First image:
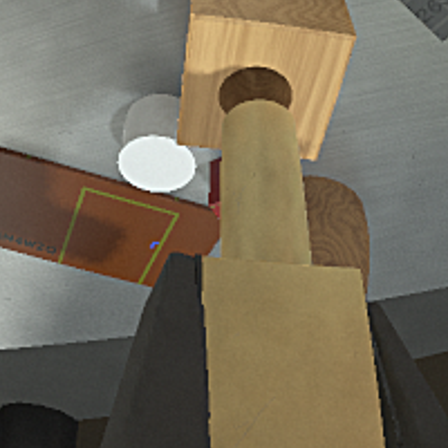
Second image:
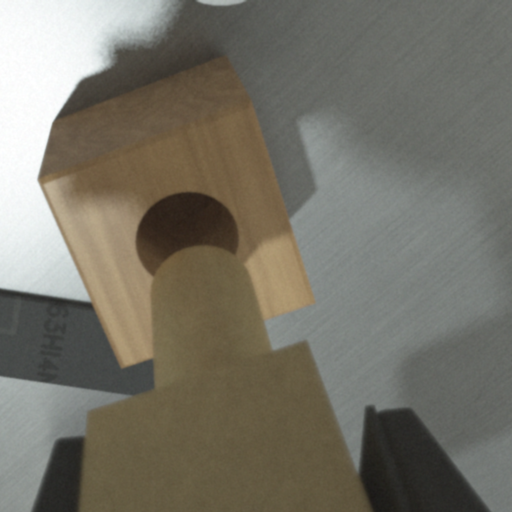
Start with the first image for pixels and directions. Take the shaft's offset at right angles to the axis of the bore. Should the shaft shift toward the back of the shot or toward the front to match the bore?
Toward the back
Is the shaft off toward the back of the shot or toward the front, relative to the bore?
Toward the front
